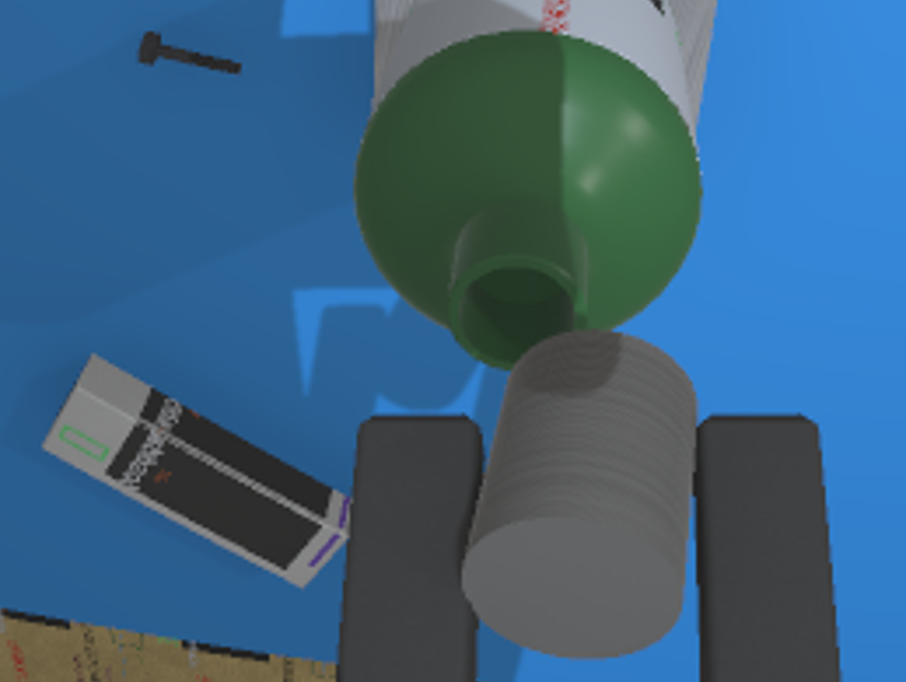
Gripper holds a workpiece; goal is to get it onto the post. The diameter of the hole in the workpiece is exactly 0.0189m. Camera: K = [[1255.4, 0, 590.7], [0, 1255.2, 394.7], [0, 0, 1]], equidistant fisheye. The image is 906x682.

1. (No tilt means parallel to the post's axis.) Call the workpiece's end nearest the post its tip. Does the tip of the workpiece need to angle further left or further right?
Further left

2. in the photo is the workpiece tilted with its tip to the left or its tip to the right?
right

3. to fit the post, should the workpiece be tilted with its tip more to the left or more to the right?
left

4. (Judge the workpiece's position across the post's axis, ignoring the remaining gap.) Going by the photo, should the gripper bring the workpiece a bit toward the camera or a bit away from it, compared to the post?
A bit away from the camera, 2.8 mm.

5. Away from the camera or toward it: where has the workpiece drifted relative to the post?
Toward it

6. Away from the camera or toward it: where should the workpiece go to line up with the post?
Away from it

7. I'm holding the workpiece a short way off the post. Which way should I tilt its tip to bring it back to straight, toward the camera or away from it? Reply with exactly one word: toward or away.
away

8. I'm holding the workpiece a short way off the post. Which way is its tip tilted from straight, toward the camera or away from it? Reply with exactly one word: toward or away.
toward

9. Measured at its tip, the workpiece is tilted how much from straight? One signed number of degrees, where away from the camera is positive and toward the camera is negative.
-5°

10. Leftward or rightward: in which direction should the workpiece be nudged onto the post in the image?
Leftward

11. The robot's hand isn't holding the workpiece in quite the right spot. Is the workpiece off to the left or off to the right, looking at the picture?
It's off to the right.

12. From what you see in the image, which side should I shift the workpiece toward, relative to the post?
The left
